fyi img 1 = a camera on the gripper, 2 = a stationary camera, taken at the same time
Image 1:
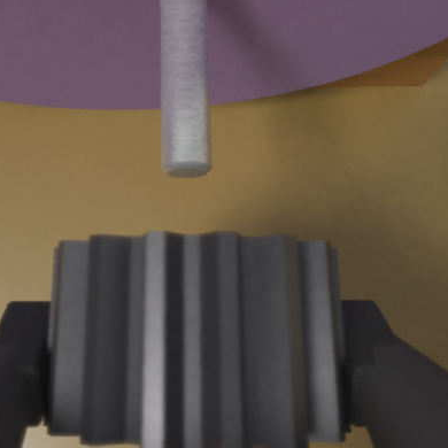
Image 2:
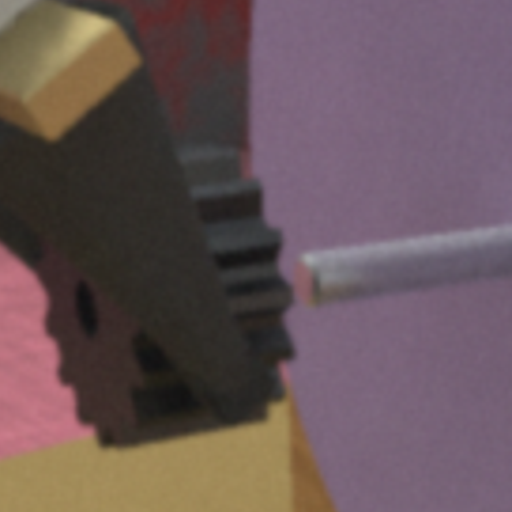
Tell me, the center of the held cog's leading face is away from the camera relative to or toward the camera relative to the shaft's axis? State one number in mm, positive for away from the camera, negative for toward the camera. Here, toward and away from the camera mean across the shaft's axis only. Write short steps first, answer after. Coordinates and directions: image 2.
Image 2: leading end at (234,285), shaft at (303,281)
Image 1: leading end at (194,249), shaft at (186,173)
Let g be the gap along the axis, d the offset away from image 2's camera, and s the offset downward in image 2
s ≈ -0.9 mm
In image 2 it looks 9.8 mm out along the axis: 0.9 g + 0.44 d = 9.8
In image 1 it looks 0.9 mm across the axis (right is positive): -0.97 d + 0.25 s = 0.9
Solving: g = 11.5 mm, d = -1.2 mm
So: -1.2
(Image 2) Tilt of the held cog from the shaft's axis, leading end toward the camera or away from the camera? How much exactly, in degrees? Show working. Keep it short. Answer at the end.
Leading end at (234,285)
20 mm back along its center line: (103,306)
If it were straight, that would be at (104,304)
The difference has a component of 1.0 px away from the camera
At about 2.6 px/mm, that's 1.0 / 2.6 = 0.4 mm
Its rear end leans asin(0.4 / 20) = 1° that way, so its leading end points toward the camera
So: Toward, 1°
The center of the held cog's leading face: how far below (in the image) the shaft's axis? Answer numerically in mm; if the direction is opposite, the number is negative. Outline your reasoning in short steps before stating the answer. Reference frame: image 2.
Leading end at (234,285), shaft at (303,281)
Gap along the axis ≈ 11.5 mm
Pushed straight on, it lands at (306,275)
Its miss has a component of 6.0 px up in the image
Scale that way ≈ 7.06 px/mm
Offset = 6.0 / 7.06 = 0.8 mm
So: -0.8
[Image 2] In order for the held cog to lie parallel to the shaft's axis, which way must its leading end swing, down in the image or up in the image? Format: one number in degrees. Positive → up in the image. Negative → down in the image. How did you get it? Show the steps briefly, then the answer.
Leading end at (234,285)
20 mm back along its center line: (103,306)
If it were straight, that would be at (104,304)
The difference has a component of 2.8 px down in the image
At about 7.39 px/mm, that's 2.8 / 7.39 = 0.4 mm
Its rear end leans asin(0.4 / 20) = 1° that way, so its leading end points up in the image
So: -1
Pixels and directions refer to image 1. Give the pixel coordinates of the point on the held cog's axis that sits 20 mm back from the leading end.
(194,404)
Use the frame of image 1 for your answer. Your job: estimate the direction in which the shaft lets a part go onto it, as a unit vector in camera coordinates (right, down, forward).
[0.00, -0.94, 0.35]
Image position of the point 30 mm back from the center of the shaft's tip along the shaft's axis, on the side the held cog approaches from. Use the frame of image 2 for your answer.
(112,309)
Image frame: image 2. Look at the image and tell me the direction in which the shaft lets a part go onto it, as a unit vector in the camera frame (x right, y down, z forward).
[0.87, -0.21, 0.44]
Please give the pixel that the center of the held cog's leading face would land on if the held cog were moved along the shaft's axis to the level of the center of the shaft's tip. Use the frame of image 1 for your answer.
(192,171)
